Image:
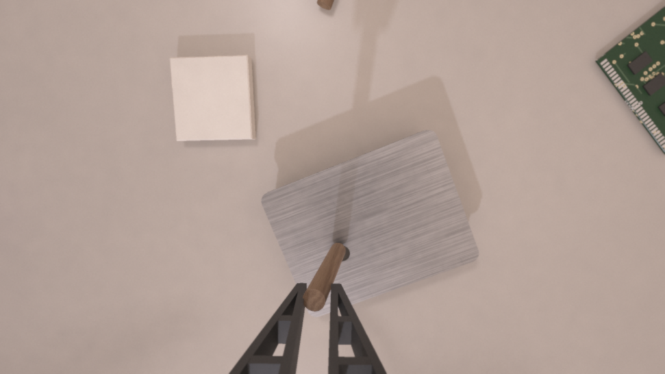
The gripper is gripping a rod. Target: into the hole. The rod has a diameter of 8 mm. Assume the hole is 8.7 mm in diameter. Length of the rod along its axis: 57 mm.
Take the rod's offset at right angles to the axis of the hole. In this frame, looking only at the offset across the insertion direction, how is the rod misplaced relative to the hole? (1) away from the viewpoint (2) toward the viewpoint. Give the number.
2
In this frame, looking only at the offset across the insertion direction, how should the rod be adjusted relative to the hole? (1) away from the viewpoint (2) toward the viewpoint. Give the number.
1
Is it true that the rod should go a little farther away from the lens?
Yes
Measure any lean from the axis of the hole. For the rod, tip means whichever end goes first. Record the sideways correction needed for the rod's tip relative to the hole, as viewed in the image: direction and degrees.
Left, 6°
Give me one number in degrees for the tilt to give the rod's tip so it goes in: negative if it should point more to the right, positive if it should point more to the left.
+6°
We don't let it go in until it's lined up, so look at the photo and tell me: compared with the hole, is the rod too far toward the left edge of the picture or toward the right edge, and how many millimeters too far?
Toward the left edge, 2 mm
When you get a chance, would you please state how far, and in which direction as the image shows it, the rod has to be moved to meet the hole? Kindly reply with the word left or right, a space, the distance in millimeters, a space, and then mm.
right 2 mm
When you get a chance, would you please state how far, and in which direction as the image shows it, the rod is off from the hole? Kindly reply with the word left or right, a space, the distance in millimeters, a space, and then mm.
left 2 mm
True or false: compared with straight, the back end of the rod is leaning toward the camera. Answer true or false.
true
